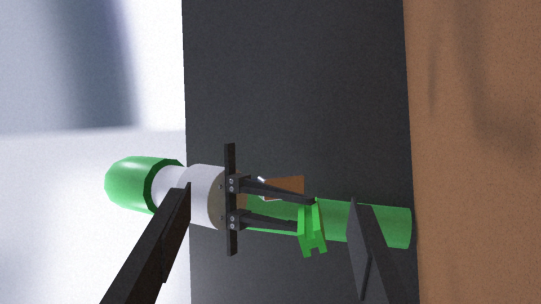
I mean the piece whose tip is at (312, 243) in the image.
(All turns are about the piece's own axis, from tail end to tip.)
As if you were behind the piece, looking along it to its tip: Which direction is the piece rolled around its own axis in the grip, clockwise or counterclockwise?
clockwise
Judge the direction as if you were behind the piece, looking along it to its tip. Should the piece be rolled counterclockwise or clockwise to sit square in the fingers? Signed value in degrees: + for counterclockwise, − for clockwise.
17
